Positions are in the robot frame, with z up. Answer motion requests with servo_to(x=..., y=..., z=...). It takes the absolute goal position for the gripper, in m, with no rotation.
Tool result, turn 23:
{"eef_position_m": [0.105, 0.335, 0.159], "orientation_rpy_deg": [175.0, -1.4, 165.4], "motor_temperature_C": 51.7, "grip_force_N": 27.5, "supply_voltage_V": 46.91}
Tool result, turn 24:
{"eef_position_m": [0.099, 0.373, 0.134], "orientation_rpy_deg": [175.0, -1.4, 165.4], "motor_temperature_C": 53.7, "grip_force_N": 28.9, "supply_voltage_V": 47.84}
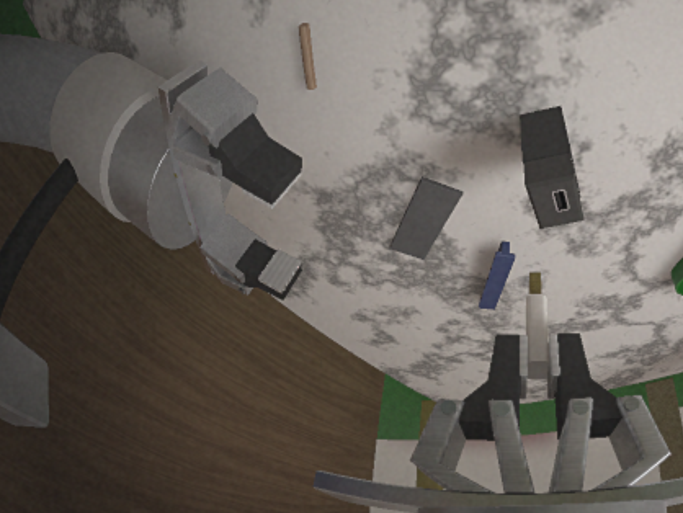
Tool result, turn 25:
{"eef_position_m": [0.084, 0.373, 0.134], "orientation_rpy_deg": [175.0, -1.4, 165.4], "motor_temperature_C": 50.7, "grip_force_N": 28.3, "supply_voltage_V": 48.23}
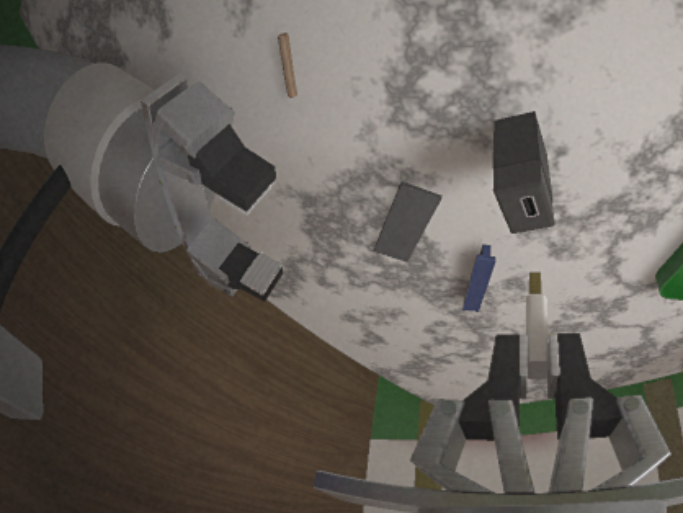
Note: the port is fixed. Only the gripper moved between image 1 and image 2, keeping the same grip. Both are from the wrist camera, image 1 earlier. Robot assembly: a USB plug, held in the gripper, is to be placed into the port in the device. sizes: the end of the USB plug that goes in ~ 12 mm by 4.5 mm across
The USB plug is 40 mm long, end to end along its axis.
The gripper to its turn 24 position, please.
servo_to(x=0.099, y=0.373, z=0.134)
